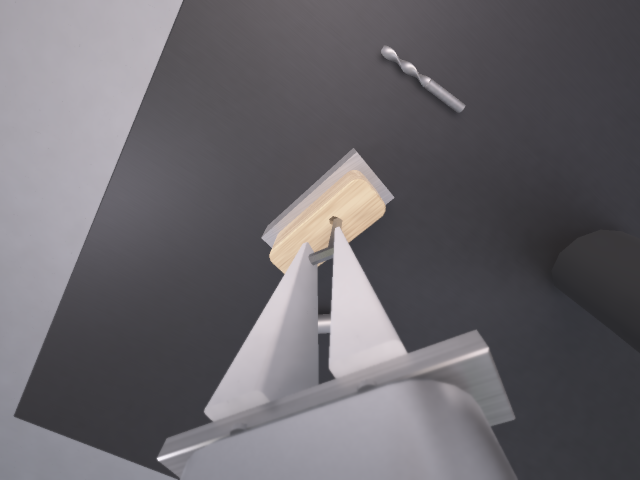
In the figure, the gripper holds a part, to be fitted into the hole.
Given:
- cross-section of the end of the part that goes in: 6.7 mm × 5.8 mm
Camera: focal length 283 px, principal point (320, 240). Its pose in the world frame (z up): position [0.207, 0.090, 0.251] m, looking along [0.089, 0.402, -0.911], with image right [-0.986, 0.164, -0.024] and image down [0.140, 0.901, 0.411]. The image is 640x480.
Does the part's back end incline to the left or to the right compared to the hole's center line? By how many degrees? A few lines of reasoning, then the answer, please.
Tip at (337, 221)
30 mm back along its center line: (334, 243)
If it were straight, that would be at (339, 239)
The difference has a component of 5.8 px to the left
At about 1.71 px/mm, that's 5.8 / 1.71 = 3.4 mm
Its back end leans asin(3.4 / 30) = 7° that way, so its tip points to the right
Answer: Left, 7 degrees
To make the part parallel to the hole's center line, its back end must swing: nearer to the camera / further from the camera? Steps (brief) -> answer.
If it were straight, the part would be seen about 21° from end-on
It's seen about 25° from end-on
Its back end leans 25 - 21 = 4° further from the camera, so its tip points nearer to the camera
Answer: Nearer
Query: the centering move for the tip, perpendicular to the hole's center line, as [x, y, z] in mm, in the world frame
[2.8, 1.9, 0.0]
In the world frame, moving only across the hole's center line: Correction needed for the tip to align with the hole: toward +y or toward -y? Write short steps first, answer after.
Move to the right ≈ -2.7 mm, along [-1.00, 0.07, 0.00]
Move further from the camera ≈ 2.1 mm, along [0.07, 1.00, 0.00]
y: -2.7 × 0.07 + 2.1 × 1.0 = 1.9 mm
Answer: +y
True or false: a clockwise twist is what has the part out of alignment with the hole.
True
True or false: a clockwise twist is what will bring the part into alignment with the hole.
False
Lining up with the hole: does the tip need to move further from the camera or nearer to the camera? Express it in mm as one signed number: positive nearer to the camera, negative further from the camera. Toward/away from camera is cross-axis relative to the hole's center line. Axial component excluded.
-2.1
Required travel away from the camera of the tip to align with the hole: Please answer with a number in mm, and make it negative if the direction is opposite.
2.1
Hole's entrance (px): (334, 220)
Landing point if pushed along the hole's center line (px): (337, 217)
